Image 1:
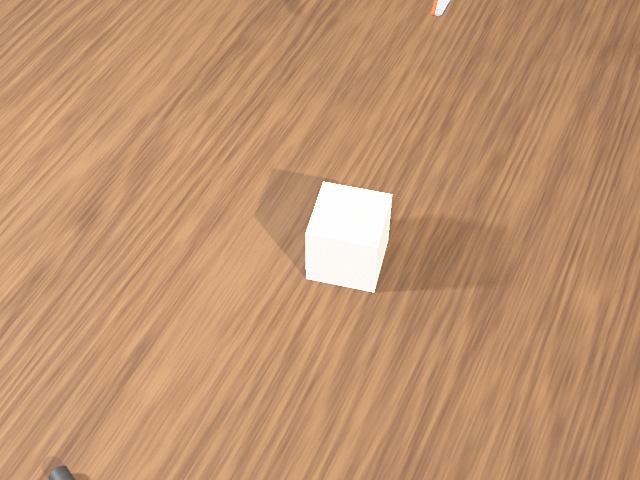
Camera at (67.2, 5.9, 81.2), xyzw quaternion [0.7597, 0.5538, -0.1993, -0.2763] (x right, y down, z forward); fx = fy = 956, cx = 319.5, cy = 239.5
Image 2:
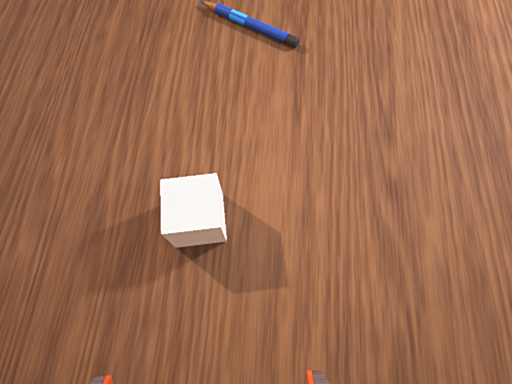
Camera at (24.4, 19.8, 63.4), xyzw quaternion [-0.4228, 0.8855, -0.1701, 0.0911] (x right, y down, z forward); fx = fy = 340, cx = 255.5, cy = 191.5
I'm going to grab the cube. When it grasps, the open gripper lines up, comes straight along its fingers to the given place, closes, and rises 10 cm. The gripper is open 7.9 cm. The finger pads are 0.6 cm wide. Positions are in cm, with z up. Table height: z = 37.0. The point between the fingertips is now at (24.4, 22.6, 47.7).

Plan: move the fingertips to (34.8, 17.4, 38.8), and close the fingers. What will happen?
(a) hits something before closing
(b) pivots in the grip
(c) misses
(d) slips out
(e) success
e
